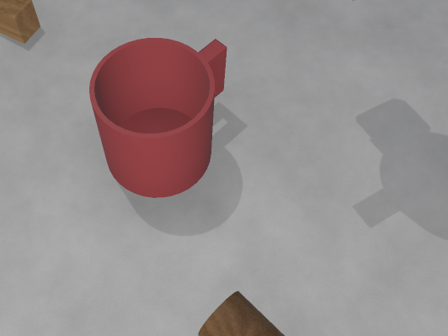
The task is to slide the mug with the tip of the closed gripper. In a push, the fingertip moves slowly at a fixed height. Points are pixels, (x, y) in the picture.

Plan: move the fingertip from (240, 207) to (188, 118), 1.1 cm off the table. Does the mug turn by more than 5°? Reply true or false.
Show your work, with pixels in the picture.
In the picture, it goes mostly up.
The center of mass is at (161, 121). Projected to the push's height, it's at (163, 138).
The push's line passes right of the center of mass.
Pushing up, right of the center of mass, turns it counterclockwise.
Answer: true
